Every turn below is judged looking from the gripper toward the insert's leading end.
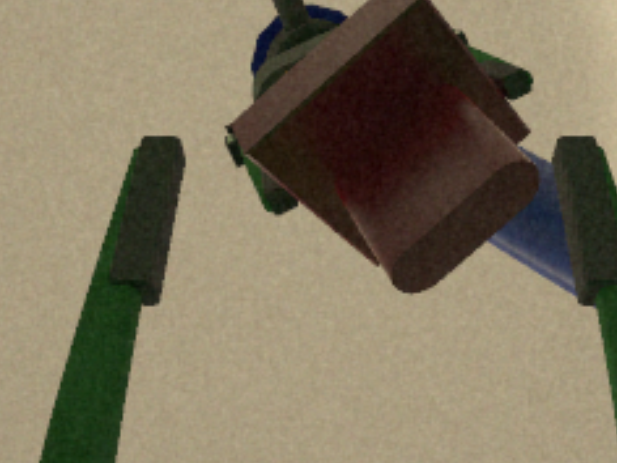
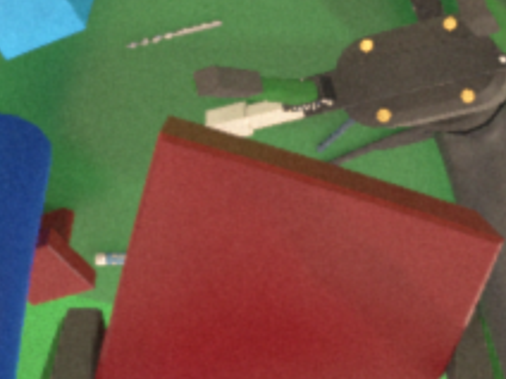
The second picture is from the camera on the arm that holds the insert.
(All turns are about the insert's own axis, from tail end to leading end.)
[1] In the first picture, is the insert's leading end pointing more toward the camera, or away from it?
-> Toward
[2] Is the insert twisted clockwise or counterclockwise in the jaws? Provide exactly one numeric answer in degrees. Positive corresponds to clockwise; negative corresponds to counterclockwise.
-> 18
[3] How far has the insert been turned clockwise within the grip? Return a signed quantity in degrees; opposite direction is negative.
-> 18
